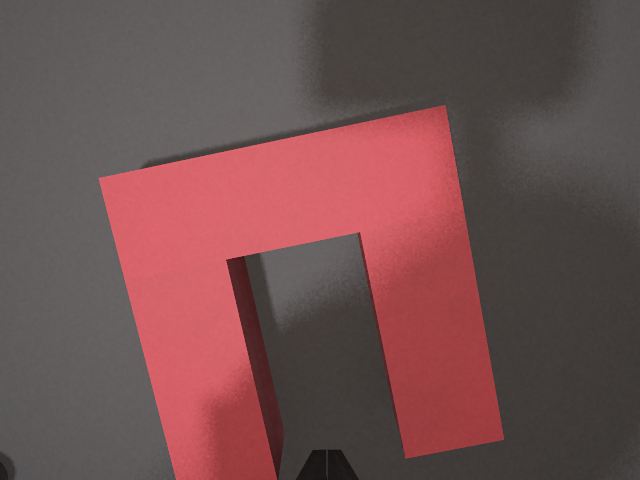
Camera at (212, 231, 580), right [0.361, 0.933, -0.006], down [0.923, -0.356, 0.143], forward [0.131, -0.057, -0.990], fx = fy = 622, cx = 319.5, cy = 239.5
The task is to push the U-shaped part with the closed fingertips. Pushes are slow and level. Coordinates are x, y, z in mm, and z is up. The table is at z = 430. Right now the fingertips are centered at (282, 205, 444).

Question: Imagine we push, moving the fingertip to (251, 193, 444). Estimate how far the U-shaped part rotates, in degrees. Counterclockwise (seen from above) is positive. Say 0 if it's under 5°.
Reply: -17

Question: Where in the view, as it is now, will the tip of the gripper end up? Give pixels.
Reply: (228, 369)
